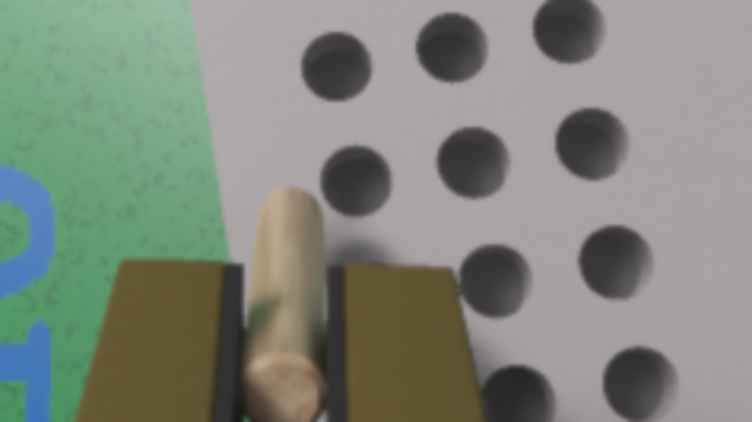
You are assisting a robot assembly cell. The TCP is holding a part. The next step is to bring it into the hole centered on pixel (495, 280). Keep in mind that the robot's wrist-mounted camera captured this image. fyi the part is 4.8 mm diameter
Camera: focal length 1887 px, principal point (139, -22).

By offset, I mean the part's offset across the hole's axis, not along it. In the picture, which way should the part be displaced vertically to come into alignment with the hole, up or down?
Down
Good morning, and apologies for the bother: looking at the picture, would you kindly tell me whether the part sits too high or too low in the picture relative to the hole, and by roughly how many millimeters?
Too high, by 4 mm
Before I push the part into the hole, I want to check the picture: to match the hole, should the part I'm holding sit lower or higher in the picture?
lower
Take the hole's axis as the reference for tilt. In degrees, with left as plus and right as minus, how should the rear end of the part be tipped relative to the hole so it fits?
+1.5°
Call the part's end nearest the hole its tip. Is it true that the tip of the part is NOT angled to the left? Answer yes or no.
no
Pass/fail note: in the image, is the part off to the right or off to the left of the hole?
Off to the left
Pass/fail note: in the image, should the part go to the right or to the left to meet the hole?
To the right
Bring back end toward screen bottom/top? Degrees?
Toward screen top, 19.9°
